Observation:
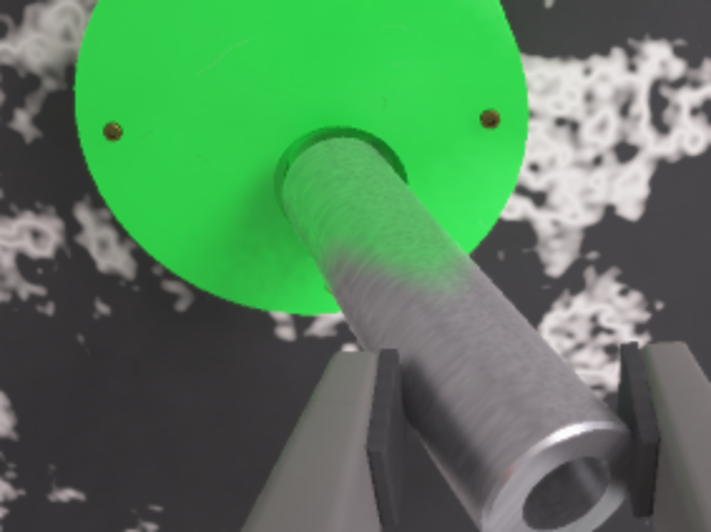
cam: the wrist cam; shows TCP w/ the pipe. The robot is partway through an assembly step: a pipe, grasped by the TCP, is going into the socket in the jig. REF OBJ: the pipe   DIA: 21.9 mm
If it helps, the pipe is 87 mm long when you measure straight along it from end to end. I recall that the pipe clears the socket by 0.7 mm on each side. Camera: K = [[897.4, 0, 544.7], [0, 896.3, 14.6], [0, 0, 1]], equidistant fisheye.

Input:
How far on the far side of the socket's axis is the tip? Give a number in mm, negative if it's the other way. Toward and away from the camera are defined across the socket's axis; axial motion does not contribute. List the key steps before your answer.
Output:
Tip at [336, 189], socket at [340, 187]
Gap along the axis ≈ 6.1 mm
Pushed straight in, it lands at [338, 174]
Its miss has a component of 12.6 px to the near side
Scale that way ≈ 4.37 px/mm
Offset = 12.6 / 4.37 = 2.9 mm
So: -2.9
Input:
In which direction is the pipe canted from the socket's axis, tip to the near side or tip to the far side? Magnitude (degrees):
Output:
Far side, 4 deg
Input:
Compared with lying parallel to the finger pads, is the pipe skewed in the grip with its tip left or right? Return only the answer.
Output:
Left
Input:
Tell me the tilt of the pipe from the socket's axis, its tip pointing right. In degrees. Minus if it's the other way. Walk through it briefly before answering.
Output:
Tip at [336, 189]
50 mm back along its center line: [440, 333]
If it were straight, that would be at [324, 354]
The difference has a component of 115.5 px right
At about 6.83 px/mm, that's 115.5 / 6.83 = 16.9 mm
Its rear end leans asin(16.9 / 50) = 20° that way, so its tip points left
So: -20
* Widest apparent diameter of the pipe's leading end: 112 px
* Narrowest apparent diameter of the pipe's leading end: 96 px
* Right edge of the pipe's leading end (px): [389, 186]
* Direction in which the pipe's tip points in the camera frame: [-0.49, -0.27, 0.83]
